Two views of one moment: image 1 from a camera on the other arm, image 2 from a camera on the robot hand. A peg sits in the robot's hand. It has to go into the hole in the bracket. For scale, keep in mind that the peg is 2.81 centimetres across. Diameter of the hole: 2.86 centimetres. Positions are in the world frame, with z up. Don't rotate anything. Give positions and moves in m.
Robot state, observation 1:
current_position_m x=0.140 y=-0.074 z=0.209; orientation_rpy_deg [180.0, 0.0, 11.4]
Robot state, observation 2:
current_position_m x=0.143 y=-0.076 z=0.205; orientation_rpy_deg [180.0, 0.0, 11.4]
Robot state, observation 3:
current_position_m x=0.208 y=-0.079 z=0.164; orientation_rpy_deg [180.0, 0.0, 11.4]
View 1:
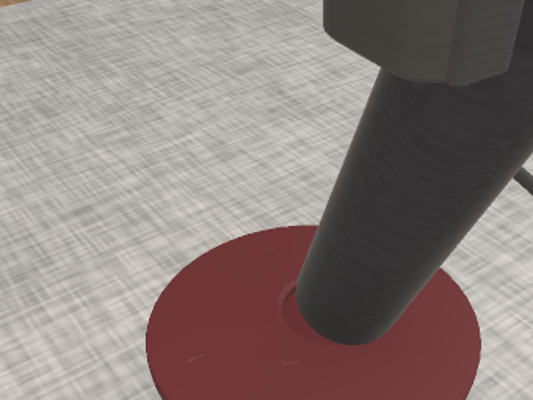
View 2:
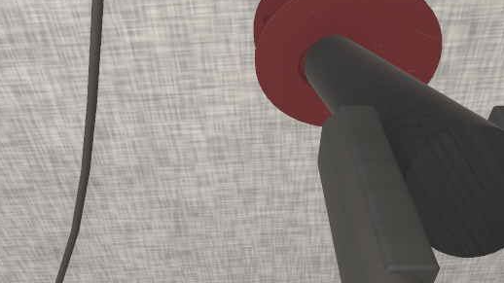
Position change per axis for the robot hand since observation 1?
x=0.068 y=-0.005 z=-0.045

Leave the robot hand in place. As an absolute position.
x=0.208 y=-0.079 z=0.164

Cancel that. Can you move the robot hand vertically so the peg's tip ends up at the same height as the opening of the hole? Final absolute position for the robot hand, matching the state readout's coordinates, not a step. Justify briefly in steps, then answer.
Now at x=0.208 y=-0.079 z=0.164
Move by x=0.000 y=0.000 z=-0.008
x: 0.208 + 0.000 = 0.208
y: -0.079 + 0.000 = -0.079
z: 0.164 - 0.008 = 0.156
Final answer: x=0.208 y=-0.079 z=0.156
